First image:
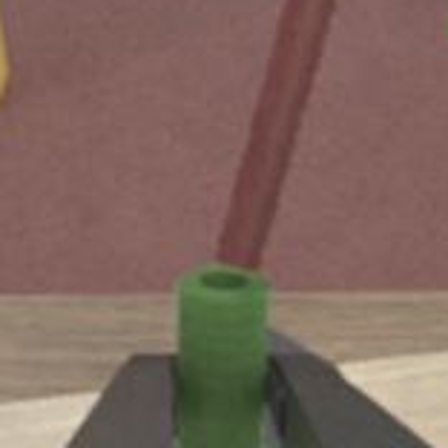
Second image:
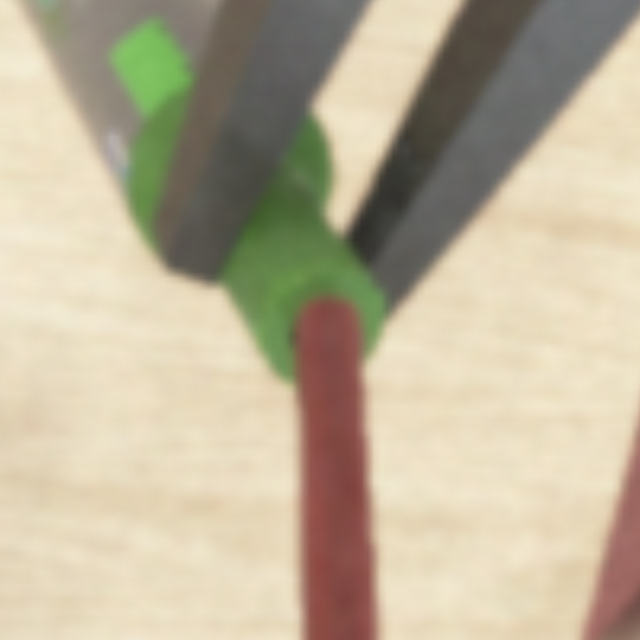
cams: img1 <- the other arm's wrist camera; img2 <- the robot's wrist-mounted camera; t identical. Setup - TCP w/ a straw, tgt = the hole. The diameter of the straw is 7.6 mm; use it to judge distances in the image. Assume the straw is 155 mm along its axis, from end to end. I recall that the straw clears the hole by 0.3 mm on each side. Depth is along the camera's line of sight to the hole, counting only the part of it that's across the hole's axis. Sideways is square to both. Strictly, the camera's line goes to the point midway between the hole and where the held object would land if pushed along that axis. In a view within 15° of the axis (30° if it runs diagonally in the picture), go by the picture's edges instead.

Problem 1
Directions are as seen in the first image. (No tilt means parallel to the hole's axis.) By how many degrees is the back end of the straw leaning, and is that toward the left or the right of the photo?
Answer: 13.6°, toward the right.

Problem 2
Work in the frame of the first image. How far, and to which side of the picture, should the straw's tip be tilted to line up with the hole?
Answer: 13.6° to the right

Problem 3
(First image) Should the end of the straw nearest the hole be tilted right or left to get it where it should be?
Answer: right

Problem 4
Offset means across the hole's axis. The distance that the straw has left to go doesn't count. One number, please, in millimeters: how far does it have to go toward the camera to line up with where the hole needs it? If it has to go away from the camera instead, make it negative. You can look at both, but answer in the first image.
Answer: -2 mm

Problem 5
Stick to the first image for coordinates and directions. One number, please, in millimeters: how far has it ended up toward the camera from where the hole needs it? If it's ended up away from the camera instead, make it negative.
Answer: +2 mm

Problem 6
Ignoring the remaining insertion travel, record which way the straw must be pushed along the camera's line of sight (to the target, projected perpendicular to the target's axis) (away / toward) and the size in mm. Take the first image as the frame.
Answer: Away, 2 mm

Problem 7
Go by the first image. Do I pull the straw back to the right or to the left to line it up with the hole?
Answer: left

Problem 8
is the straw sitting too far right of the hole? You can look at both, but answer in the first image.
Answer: yes

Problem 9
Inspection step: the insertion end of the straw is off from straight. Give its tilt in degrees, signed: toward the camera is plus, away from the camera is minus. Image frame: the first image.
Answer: 9.0°

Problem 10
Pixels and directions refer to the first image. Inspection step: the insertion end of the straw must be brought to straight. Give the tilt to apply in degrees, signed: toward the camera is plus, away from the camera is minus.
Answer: -9.0°
